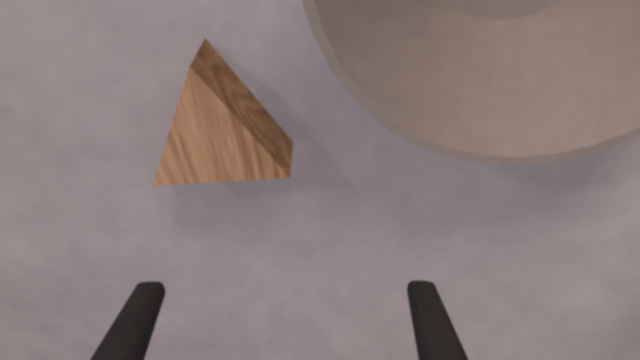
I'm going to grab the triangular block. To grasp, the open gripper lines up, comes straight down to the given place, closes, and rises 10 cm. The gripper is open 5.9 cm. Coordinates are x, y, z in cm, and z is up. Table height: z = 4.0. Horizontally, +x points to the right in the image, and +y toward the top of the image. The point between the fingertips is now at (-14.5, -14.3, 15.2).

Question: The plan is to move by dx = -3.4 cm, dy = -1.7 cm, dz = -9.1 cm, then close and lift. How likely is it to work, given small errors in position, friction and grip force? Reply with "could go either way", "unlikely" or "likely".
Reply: could go either way
